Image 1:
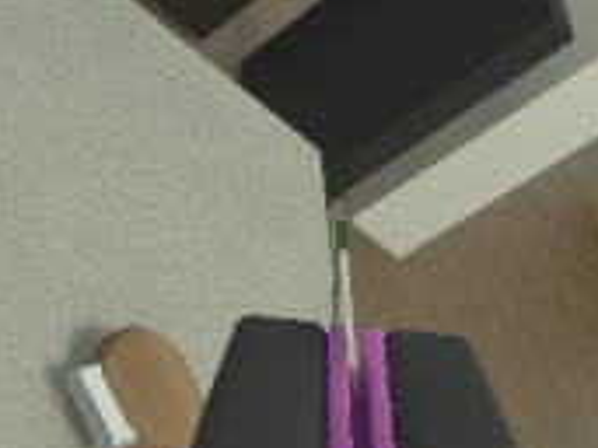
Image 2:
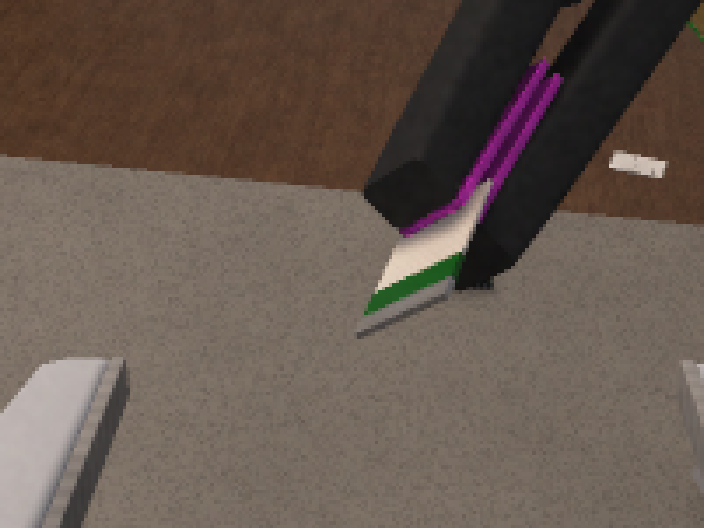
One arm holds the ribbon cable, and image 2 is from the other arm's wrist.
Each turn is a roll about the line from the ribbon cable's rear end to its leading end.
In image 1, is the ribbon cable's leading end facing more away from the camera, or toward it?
away
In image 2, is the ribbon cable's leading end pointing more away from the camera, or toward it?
toward
